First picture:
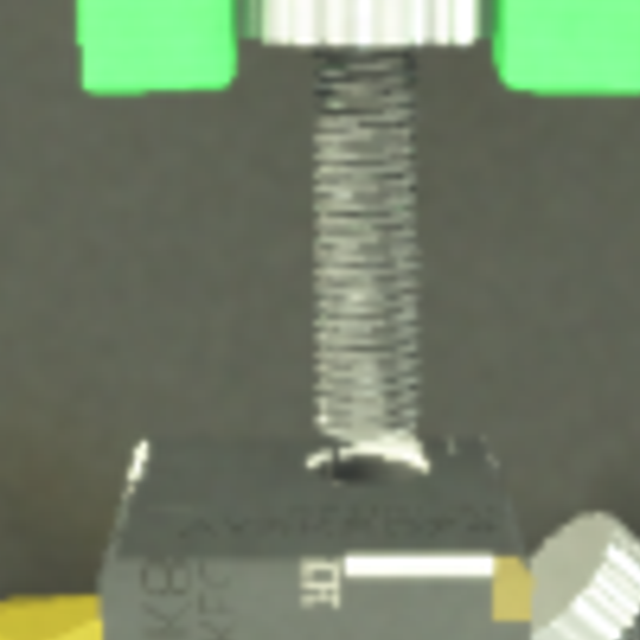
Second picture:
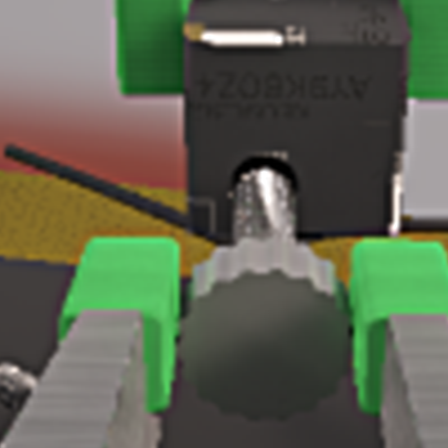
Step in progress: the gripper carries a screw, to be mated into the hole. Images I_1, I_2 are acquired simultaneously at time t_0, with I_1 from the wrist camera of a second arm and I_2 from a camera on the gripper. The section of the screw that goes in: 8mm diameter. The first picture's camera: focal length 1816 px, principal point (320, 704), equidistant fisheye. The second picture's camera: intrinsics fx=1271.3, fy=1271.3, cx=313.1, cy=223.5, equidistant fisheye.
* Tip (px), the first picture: (367, 426)
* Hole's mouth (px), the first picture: (367, 464)
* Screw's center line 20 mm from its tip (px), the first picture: (366, 171)
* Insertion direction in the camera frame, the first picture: [0.01, 0.90, 0.43]
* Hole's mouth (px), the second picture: (263, 186)
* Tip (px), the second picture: (263, 196)
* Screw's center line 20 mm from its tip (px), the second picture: (264, 268)
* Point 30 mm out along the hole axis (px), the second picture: (263, 297)
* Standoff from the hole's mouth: 3.0 mm
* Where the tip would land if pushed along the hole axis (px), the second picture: (263, 186)
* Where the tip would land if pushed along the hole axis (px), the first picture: (367, 463)
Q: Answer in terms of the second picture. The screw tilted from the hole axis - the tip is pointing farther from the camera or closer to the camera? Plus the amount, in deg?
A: 0°
